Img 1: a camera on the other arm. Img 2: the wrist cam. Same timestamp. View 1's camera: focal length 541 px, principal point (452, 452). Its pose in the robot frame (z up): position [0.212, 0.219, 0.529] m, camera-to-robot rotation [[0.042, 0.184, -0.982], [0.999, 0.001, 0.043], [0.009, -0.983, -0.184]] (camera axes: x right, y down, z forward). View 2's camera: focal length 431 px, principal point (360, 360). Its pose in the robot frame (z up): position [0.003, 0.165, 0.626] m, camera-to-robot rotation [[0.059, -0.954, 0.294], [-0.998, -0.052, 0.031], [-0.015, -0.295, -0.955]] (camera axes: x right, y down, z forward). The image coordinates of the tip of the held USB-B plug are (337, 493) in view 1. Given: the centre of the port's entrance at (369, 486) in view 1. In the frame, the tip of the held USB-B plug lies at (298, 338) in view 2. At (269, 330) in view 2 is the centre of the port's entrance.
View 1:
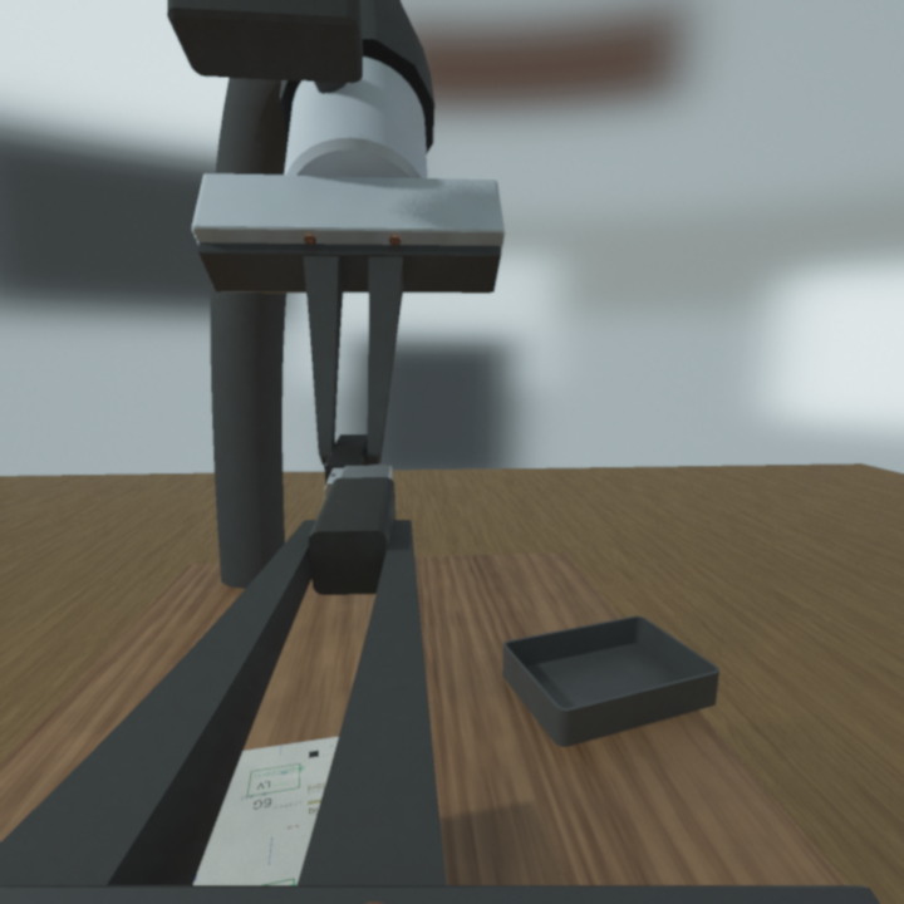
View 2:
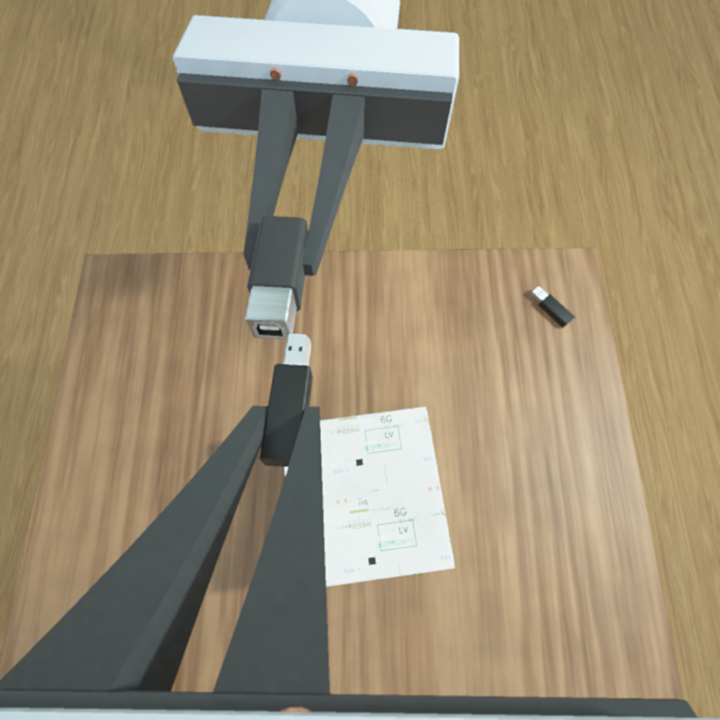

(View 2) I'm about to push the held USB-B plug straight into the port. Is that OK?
Not yet. Shift the held USB-B plug 10 mm left and 1 mm towards the camera. Then guide it straight in.
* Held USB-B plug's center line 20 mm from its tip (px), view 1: (346, 469)
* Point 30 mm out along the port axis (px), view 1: (378, 452)
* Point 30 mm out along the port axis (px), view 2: (254, 413)
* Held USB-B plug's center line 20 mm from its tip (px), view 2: (291, 392)
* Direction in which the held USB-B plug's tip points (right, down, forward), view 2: [0.06, -0.90, 0.44]
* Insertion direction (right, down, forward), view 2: [0.06, -0.90, 0.44]
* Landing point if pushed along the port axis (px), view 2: (299, 335)
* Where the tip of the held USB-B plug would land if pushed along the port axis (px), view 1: (336, 495)
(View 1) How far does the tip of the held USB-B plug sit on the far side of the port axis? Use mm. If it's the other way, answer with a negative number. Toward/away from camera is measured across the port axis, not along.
6
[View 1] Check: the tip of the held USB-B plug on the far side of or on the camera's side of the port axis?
Far side
